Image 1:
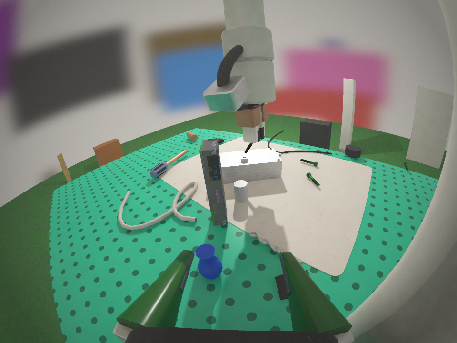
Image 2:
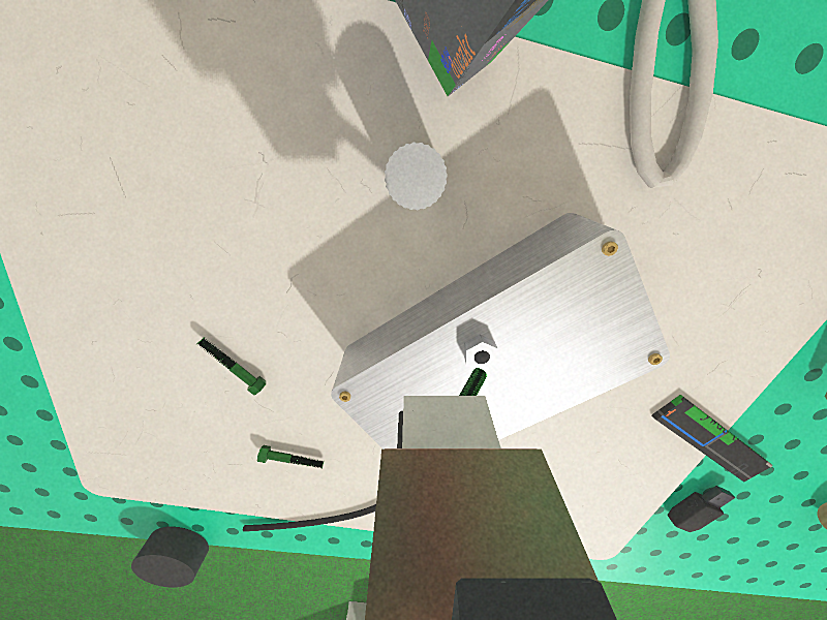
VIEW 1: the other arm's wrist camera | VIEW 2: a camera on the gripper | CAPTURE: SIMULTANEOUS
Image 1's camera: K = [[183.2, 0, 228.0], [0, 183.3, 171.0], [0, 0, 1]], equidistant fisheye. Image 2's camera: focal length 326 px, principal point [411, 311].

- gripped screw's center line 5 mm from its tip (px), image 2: [474, 383]
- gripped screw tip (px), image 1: [245, 152]
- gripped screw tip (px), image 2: [480, 372]

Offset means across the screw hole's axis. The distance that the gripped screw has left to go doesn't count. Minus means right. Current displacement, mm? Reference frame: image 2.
2.2 mm

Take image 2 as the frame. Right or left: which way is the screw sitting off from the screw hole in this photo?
left
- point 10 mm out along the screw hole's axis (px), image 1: [244, 152]
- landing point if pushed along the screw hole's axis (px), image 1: [245, 157]
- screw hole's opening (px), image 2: [482, 357]
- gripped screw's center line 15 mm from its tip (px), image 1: [250, 145]
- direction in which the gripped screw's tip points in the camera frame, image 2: [0.51, -0.57, 0.64]
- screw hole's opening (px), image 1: [244, 157]

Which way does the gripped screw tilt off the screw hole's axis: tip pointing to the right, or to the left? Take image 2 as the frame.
right
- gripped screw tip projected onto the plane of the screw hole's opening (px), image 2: [475, 357]

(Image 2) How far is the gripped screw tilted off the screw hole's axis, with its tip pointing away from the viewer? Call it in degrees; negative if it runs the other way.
-3

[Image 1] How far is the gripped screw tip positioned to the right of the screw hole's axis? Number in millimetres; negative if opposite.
2.0

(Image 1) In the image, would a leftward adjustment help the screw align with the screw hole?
Yes
